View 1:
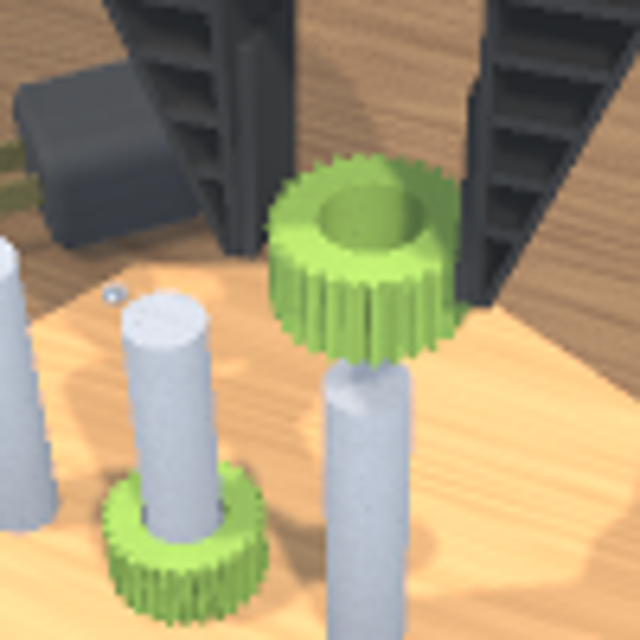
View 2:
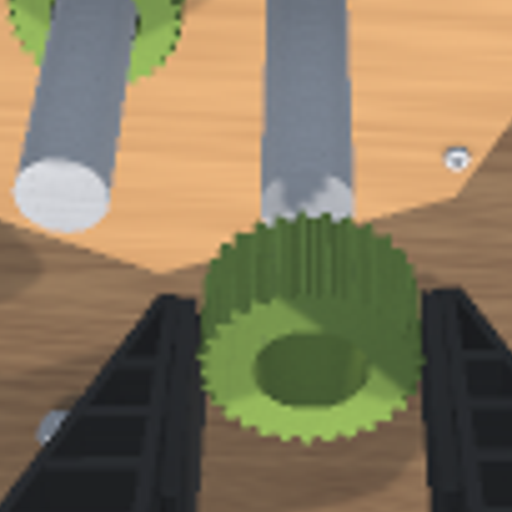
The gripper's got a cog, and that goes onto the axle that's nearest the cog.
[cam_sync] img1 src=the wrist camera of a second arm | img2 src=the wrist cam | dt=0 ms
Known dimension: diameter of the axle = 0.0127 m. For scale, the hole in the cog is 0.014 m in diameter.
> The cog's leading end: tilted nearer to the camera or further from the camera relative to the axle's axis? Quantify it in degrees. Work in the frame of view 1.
0°
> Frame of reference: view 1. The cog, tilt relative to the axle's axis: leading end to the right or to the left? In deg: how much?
0°
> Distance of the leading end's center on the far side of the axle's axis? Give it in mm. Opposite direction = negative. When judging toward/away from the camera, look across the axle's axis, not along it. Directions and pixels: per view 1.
-0.1
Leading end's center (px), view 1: [371, 298]
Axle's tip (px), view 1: [367, 383]
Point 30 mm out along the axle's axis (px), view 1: [369, 209]
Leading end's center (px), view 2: [310, 291]
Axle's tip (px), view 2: [307, 207]
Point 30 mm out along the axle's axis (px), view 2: [307, 378]
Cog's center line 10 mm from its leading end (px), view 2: [310, 351]
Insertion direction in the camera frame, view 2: [0.02, -0.72, 0.70]
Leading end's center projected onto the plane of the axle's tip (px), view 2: [309, 207]
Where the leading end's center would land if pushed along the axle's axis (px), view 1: [370, 384]
